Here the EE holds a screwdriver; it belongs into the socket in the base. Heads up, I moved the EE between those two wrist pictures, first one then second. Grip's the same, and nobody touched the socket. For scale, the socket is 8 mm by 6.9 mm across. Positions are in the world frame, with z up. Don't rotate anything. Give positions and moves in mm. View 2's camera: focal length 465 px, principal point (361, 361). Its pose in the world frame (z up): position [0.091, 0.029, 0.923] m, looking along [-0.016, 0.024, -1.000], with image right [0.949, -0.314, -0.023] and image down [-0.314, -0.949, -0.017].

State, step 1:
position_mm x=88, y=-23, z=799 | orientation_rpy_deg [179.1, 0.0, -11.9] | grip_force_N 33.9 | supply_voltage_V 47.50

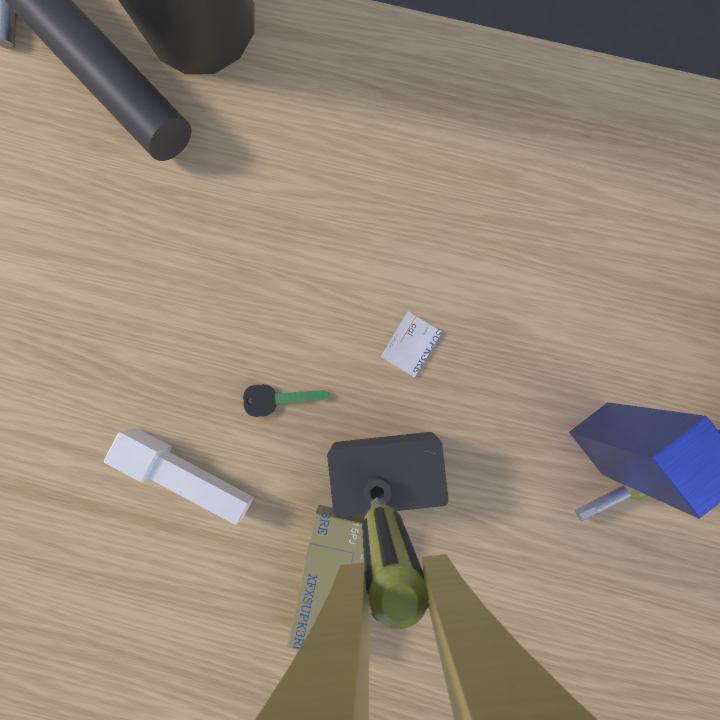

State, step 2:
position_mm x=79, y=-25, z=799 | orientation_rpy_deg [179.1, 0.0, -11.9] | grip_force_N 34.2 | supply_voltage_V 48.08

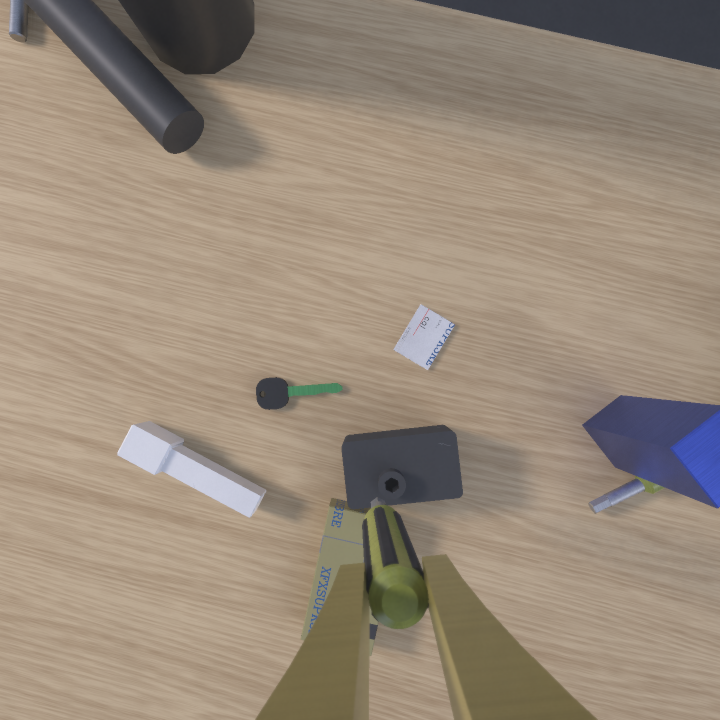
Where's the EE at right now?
x=79, y=-25, z=799
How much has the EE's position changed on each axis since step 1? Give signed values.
x=-9, y=-2, z=0
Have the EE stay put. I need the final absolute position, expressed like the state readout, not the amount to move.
x=79, y=-25, z=799
